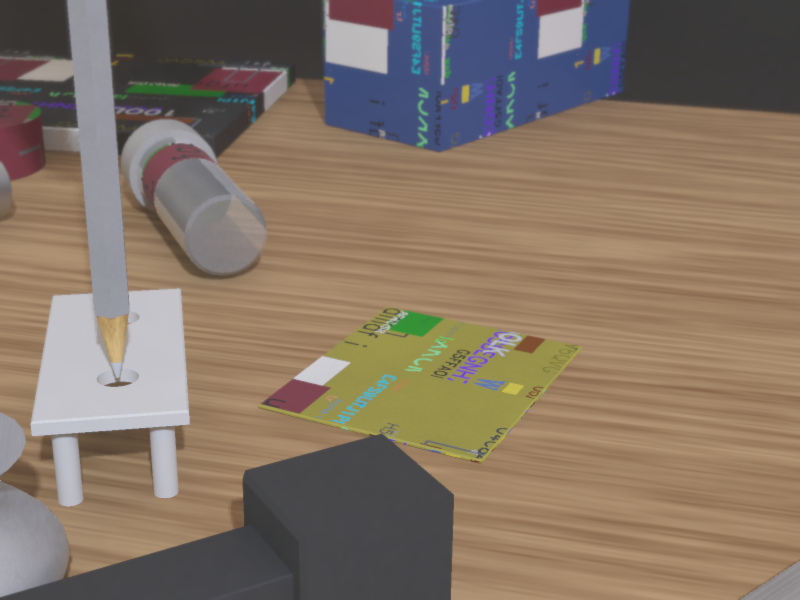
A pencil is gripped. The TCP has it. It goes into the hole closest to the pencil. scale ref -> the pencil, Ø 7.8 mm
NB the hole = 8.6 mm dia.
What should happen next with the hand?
It's lined up and straight, so guide it straight in.
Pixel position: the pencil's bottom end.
(117, 376)
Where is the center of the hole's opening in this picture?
(117, 377)
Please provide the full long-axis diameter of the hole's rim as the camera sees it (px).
42
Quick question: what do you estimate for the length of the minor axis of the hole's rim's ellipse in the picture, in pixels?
18
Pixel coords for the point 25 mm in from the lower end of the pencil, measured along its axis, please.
(108, 263)
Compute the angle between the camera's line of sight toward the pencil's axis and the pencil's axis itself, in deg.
64
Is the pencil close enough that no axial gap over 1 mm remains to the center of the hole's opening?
yes
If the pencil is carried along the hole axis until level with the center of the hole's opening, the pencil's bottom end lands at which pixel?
(117, 377)
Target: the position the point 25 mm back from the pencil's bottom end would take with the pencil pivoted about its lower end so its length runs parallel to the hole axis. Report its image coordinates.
(108, 263)
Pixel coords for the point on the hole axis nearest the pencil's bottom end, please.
(117, 377)
